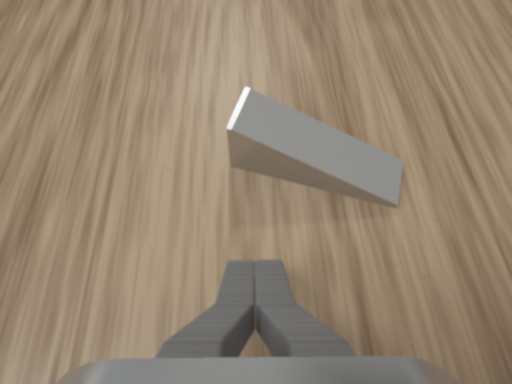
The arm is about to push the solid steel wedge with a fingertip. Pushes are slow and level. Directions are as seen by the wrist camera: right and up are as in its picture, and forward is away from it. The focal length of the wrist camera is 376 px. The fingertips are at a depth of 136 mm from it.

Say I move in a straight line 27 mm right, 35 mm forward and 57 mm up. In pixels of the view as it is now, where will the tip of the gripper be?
(314, 131)

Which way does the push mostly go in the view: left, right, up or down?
up

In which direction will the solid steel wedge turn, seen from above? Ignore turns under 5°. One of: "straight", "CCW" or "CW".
CCW
